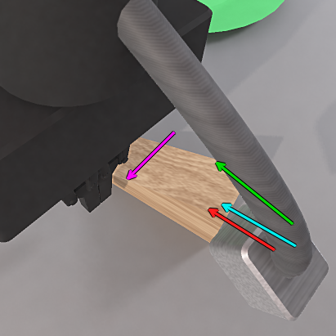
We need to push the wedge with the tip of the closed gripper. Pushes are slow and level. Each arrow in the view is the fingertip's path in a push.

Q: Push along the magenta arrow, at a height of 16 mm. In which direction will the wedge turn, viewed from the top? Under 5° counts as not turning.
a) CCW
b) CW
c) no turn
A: a
